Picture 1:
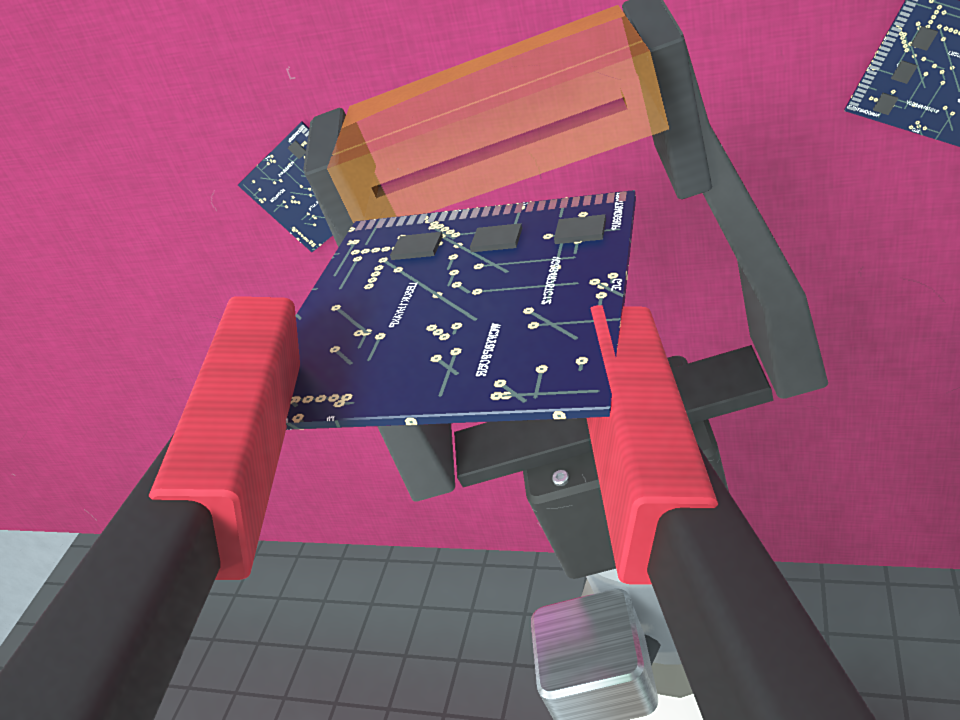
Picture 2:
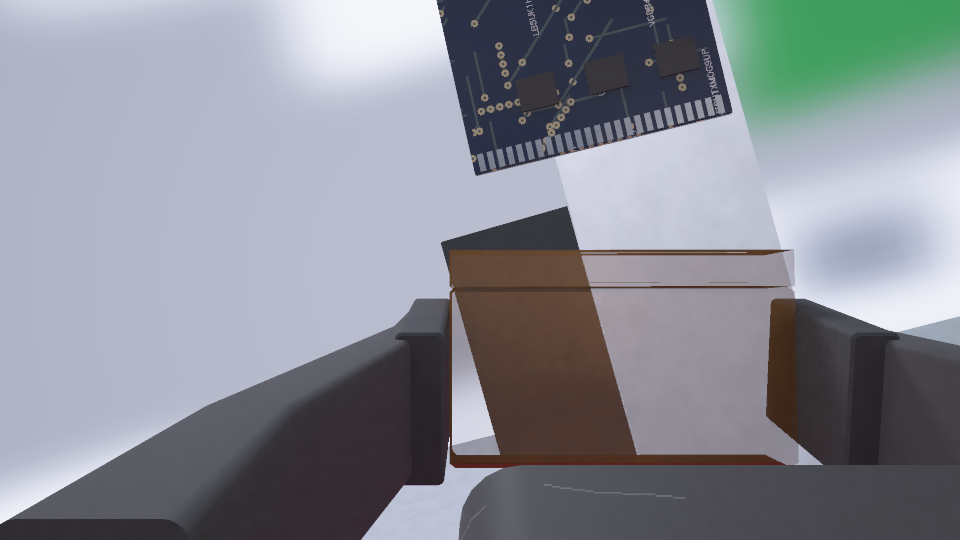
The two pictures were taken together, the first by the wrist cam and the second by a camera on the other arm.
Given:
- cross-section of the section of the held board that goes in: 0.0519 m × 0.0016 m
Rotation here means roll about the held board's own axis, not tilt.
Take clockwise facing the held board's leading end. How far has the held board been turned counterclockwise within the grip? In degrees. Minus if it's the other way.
-15
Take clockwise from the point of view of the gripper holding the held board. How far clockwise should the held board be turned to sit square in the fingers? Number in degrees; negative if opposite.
15
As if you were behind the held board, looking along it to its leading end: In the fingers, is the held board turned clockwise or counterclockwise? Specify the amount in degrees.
counterclockwise, 15°
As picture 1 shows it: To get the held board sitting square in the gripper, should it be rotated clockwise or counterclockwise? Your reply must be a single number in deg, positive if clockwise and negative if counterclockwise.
15
